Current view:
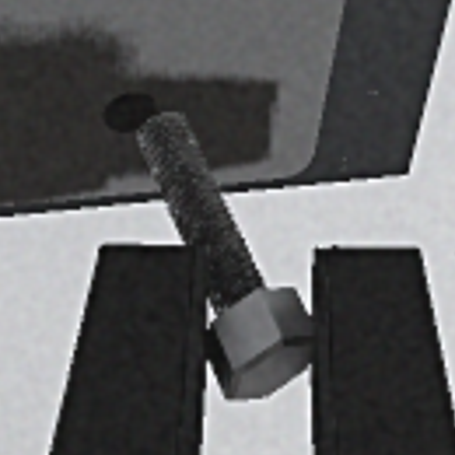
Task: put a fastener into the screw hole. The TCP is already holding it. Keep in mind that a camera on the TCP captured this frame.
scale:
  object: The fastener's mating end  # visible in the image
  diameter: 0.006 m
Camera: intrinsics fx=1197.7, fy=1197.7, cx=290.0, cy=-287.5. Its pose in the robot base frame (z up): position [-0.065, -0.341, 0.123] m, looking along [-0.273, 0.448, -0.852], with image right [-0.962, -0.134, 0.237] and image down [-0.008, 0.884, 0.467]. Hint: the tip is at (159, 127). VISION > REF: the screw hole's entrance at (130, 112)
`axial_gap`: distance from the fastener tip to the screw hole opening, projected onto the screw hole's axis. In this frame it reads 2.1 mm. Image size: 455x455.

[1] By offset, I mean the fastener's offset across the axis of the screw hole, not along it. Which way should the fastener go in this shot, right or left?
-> It should go left.

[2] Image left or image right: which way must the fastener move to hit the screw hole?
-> Image left

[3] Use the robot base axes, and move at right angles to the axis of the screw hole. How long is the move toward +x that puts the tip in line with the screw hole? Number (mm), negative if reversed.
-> +3.1

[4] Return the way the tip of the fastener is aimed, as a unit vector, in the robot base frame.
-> [0.25, -0.12, -0.96]

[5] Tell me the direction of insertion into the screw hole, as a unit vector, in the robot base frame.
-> [0.00, 0.00, -1.00]

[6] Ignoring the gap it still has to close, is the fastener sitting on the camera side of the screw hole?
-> No

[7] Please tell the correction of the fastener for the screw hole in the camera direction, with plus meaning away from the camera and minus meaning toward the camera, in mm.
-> -1.1 mm

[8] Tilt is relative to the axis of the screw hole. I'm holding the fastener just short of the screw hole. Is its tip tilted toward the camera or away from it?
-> Toward the camera.

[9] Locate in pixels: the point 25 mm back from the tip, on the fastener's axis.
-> (253, 327)

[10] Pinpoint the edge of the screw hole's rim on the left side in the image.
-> (103, 118)

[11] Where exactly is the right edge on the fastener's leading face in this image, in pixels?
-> (183, 116)

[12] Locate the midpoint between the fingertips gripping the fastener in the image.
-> (259, 296)

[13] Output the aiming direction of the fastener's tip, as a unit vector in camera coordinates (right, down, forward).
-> [-0.45, -0.56, 0.69]

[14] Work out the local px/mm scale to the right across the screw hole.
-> 8.8

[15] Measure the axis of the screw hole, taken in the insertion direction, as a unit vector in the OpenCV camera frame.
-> [-0.24, -0.47, 0.85]

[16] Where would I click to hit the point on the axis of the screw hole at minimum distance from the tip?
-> (133, 126)

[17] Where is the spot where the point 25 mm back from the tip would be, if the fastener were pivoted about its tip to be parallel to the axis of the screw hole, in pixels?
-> (197, 323)

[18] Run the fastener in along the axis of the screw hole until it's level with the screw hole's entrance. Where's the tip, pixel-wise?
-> (157, 113)

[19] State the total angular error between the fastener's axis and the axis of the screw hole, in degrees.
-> 16.2°
